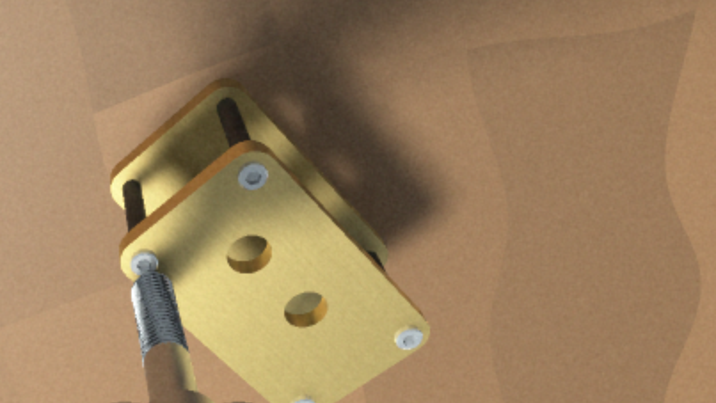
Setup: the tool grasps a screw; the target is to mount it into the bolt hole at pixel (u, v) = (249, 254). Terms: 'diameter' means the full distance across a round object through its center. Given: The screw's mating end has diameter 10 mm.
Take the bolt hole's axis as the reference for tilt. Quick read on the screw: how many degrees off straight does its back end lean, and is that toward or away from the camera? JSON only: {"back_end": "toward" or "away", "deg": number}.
{"back_end": "toward", "deg": 4}
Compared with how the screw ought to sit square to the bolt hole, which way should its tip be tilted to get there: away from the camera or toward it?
Toward it
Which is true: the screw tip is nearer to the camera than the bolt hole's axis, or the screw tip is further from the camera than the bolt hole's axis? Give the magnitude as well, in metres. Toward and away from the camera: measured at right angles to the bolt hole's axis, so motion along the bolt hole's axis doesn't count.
Further, 0.0011 m
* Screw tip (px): [152, 289]
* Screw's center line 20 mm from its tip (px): [161, 336]
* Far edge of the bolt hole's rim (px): [253, 272]
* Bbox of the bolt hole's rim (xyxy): [226, 235, 272, 273]
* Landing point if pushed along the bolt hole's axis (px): [151, 283]
